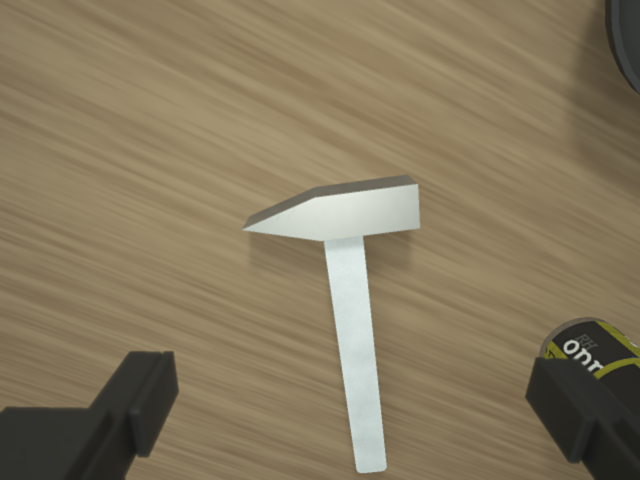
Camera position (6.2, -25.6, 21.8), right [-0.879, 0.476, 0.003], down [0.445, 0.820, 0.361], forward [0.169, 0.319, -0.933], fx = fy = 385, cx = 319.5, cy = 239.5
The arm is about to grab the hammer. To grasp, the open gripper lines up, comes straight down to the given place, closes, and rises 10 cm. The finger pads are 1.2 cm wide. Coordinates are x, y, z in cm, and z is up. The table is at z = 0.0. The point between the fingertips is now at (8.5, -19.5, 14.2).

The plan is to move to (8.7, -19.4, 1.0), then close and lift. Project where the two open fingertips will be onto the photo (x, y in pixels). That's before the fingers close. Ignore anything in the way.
(256, 215) and (408, 218)

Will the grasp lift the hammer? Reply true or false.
false

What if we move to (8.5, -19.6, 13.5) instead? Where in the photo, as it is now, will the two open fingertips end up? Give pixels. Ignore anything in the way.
(185, 349) and (512, 354)

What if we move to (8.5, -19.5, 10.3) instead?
(217, 292) and (470, 296)

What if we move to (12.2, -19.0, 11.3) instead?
(126, 366) and (383, 370)

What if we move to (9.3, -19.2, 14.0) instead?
(161, 384) and (497, 389)
